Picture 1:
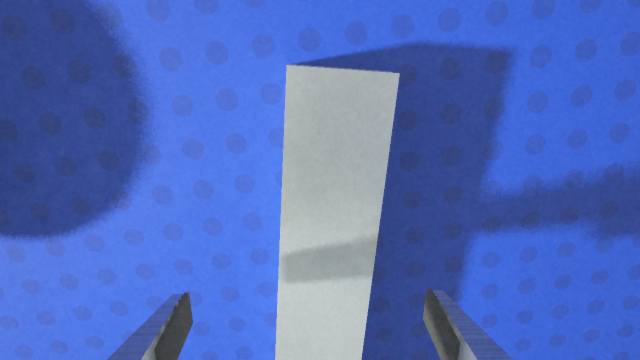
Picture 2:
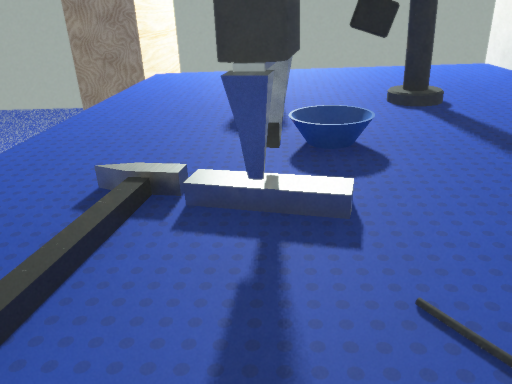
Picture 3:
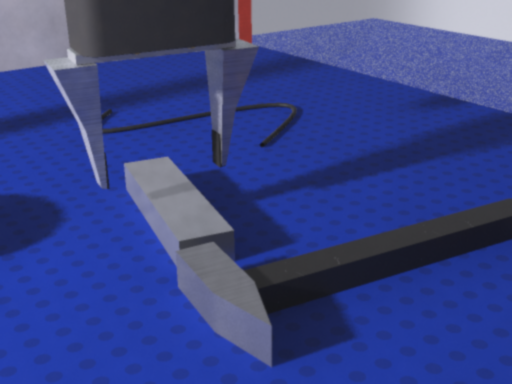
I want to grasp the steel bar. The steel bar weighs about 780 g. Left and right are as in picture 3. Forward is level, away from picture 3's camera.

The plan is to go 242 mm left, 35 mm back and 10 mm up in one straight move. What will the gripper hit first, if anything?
Nothing
